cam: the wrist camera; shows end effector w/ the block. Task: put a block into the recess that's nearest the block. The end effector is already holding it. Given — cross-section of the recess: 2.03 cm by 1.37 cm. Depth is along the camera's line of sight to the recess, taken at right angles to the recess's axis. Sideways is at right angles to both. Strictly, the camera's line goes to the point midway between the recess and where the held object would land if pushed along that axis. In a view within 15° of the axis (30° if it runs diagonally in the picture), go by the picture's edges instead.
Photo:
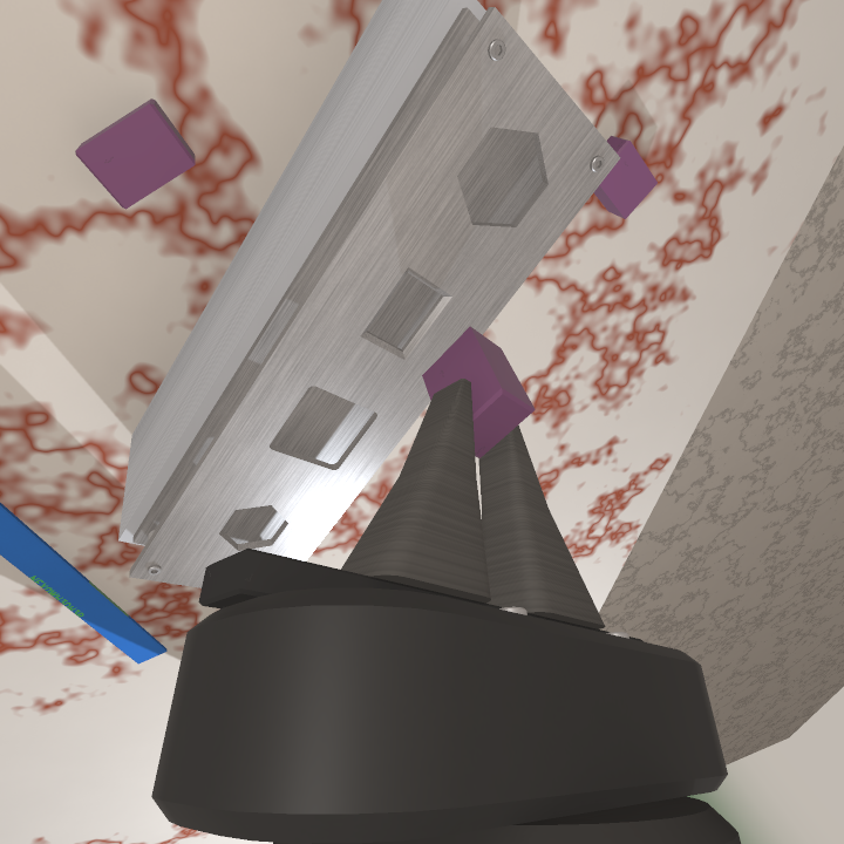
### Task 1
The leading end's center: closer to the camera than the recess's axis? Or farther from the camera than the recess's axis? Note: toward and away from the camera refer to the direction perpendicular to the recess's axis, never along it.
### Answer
Farther
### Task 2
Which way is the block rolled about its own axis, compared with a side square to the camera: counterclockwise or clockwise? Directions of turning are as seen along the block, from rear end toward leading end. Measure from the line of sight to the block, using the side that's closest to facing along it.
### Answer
Counterclockwise
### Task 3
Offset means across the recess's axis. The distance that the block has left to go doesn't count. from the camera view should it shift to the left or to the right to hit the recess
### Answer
to the left
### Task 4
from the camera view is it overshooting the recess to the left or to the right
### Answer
to the right
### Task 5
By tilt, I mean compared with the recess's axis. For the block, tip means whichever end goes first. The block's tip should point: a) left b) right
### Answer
a
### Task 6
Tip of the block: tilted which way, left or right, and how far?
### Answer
9° to the right
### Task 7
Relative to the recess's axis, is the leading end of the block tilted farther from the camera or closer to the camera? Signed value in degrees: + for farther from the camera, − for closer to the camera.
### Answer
-1
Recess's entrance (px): (406,316)
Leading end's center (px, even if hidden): (460,360)
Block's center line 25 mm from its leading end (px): (487,419)
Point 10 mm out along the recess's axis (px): (418,332)
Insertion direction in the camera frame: [-0.34, -0.56, 0.76]
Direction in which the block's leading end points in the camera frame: [-0.22, -0.66, 0.72]
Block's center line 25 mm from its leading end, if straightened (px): (500,410)
